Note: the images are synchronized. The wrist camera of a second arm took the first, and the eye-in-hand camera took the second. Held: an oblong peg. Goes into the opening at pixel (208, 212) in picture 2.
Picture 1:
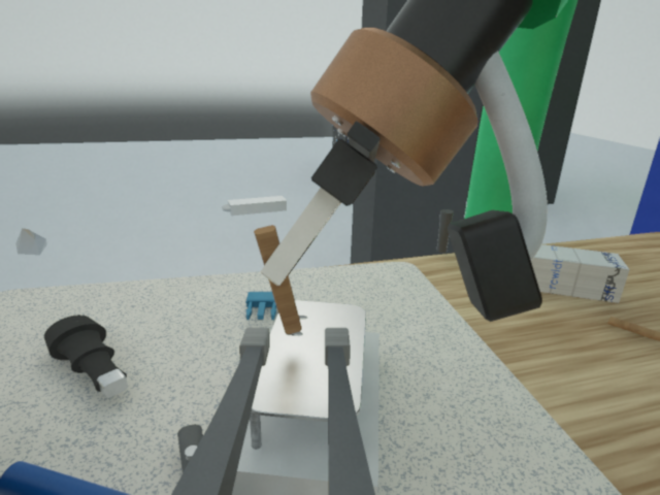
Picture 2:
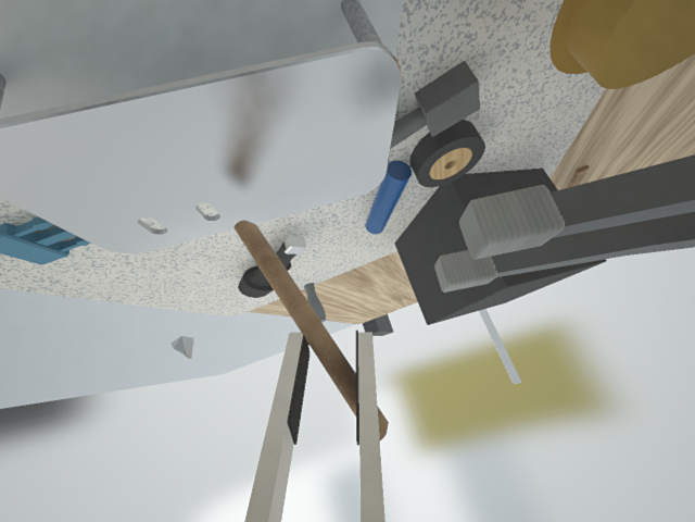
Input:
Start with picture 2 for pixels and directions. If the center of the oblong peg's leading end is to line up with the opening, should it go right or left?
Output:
left
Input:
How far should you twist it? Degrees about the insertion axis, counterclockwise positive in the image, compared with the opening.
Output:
-18.0
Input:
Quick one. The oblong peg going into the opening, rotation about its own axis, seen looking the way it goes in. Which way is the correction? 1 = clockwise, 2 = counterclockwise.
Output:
1
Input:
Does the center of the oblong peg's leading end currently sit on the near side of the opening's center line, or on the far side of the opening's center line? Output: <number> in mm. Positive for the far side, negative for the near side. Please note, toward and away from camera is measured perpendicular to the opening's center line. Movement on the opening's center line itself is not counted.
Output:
-5.2
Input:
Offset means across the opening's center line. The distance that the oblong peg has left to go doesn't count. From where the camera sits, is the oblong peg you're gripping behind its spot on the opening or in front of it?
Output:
In front
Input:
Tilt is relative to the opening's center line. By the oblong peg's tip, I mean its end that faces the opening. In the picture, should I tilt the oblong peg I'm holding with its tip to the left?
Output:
No
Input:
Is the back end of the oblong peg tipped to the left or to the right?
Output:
right
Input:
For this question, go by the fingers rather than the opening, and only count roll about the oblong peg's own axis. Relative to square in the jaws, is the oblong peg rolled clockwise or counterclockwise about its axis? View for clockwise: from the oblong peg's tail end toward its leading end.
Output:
counterclockwise
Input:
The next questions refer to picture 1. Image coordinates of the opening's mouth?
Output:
(294, 333)
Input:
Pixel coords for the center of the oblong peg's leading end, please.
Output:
(293, 330)
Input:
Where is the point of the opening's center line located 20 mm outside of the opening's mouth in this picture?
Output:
(293, 303)
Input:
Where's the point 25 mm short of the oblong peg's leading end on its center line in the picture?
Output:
(284, 299)
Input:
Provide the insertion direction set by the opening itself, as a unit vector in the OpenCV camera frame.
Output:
[-0.03, 0.92, 0.39]
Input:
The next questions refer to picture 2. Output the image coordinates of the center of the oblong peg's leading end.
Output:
(245, 226)
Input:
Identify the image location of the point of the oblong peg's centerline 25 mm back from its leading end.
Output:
(288, 291)
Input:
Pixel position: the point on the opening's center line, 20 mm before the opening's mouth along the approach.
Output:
(215, 266)
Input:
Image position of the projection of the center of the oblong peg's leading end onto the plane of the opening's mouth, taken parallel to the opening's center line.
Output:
(241, 200)
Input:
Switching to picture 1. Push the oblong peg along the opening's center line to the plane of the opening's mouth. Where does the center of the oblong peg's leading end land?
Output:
(293, 345)
